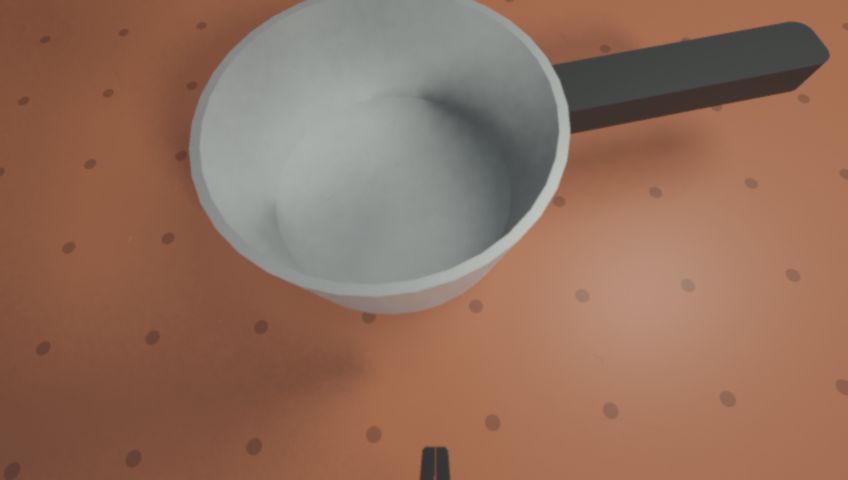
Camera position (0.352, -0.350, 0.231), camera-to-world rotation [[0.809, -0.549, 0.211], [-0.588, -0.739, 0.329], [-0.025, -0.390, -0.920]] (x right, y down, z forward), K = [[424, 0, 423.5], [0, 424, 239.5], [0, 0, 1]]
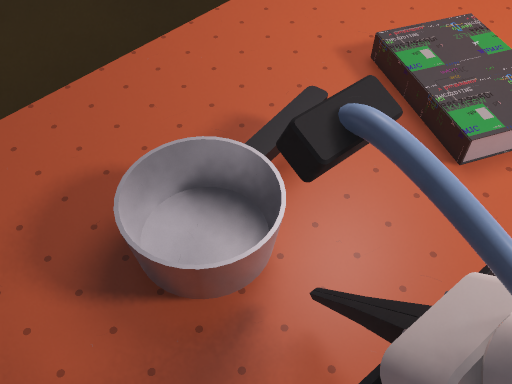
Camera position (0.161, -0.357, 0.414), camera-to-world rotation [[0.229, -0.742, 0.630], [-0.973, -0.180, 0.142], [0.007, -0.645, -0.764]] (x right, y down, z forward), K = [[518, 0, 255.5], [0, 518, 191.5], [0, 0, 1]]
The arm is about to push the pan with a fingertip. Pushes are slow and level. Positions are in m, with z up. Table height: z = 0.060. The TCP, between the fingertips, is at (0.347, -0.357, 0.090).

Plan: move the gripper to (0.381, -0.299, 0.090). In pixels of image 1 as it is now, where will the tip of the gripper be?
(414, 242)

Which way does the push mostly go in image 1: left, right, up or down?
up

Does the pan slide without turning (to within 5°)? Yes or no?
Yes
